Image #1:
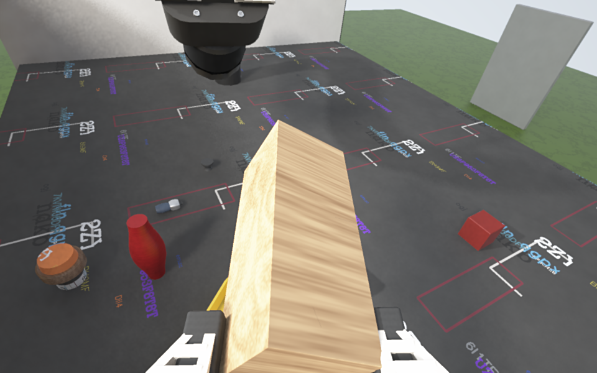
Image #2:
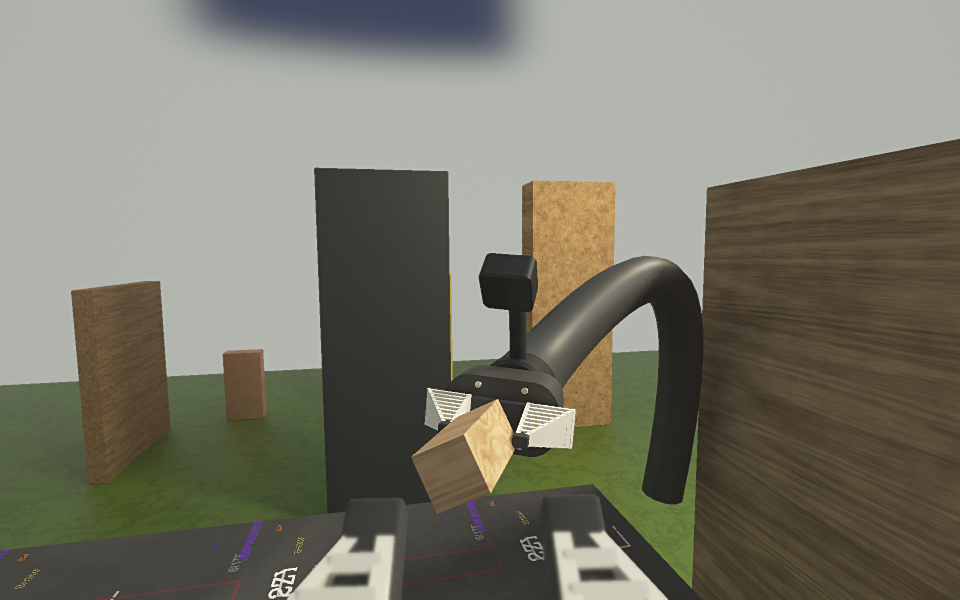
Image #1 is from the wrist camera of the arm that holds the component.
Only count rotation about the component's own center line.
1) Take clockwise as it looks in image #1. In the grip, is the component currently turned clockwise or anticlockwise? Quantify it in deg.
Clockwise, 31 degrees

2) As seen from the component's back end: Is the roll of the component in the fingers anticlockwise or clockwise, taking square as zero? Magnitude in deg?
Clockwise, 31 degrees

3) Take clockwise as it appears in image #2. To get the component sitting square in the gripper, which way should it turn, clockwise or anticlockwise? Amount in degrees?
Clockwise, 31 degrees

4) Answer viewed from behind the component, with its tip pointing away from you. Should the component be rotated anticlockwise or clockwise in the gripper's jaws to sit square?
Anticlockwise
